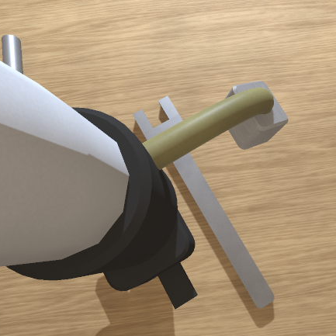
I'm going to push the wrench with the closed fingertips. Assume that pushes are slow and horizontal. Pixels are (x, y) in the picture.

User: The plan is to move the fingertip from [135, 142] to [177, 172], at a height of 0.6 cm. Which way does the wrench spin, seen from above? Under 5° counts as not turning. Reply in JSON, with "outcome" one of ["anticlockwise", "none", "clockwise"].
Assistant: {"outcome": "none"}
